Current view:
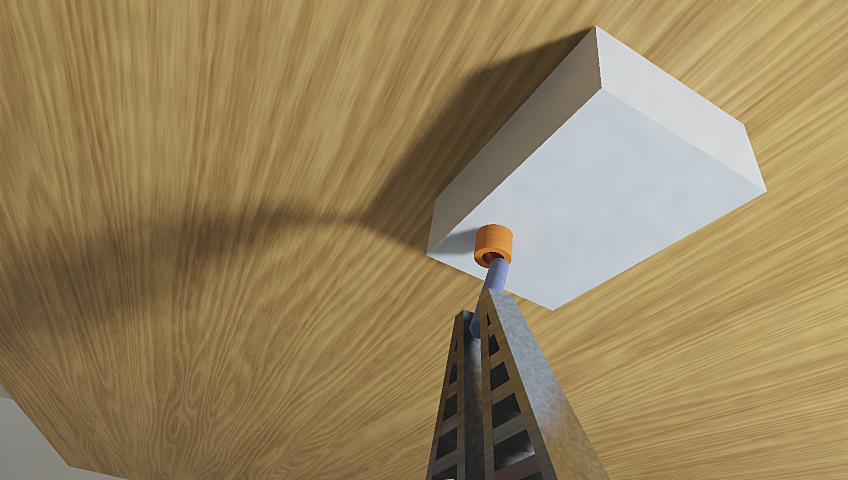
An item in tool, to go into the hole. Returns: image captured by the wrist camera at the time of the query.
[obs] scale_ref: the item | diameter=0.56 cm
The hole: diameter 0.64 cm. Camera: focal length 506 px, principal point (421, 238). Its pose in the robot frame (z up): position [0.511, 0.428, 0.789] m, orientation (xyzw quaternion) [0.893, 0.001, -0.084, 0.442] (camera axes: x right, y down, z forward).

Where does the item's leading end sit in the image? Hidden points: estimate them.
(499, 265)

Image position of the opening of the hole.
(492, 258)

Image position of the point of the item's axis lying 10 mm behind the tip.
(495, 281)

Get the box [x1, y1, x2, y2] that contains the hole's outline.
[481, 252, 503, 264]

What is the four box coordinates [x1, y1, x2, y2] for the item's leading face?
[491, 258, 507, 272]

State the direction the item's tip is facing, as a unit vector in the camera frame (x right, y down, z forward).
[0.27, -0.41, 0.87]

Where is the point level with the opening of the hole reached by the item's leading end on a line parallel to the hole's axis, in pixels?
(500, 262)

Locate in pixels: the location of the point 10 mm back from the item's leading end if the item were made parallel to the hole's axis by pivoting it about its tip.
(497, 294)

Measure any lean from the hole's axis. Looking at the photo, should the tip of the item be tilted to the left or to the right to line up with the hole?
To the left.

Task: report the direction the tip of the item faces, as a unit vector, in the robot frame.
[0.10, -0.46, -0.88]

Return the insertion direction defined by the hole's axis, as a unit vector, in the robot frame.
[0.00, 0.00, -1.00]

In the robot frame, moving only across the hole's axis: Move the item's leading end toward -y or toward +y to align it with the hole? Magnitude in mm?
1.5 mm +y

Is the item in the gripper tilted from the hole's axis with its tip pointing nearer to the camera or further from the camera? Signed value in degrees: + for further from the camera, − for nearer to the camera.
+28

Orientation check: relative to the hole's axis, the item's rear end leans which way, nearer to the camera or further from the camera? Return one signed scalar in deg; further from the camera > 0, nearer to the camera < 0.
-28

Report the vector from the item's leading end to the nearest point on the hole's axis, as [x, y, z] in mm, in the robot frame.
[-2.3, 1.5, 0.0]
